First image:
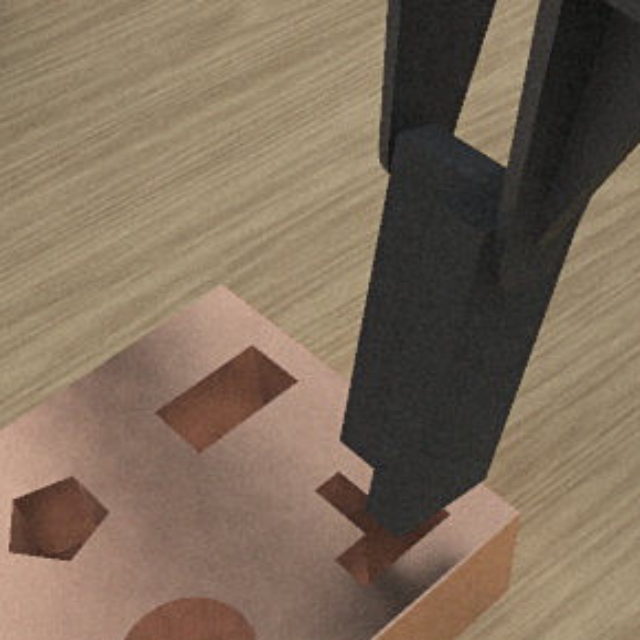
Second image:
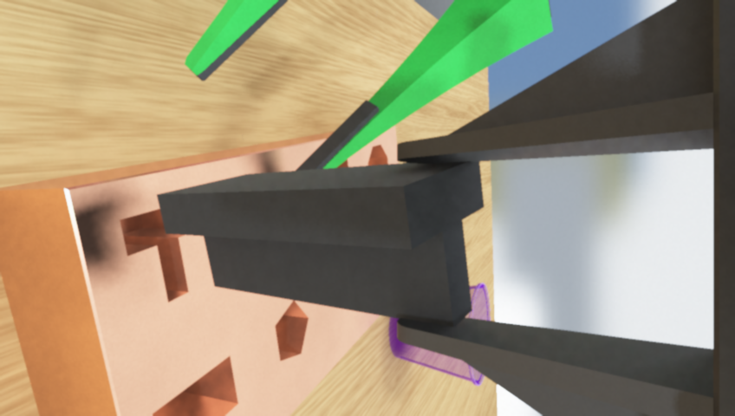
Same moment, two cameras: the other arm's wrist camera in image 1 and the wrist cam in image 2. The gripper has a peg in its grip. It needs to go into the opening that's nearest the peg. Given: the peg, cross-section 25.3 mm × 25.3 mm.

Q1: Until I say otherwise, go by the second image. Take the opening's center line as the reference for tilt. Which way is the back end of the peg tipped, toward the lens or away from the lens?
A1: Toward the lens
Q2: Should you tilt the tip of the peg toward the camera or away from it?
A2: toward
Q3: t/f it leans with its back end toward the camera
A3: true
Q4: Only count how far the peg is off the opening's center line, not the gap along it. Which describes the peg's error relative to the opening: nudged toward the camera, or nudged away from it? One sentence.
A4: It's nudged toward the camera.
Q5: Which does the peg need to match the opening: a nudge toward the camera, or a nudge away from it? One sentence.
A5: It needs a nudge away from the camera.
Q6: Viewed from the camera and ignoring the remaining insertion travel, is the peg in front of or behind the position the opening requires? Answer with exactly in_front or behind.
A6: in_front
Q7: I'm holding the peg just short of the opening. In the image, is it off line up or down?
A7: up
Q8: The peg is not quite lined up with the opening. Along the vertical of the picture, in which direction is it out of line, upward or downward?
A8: Upward
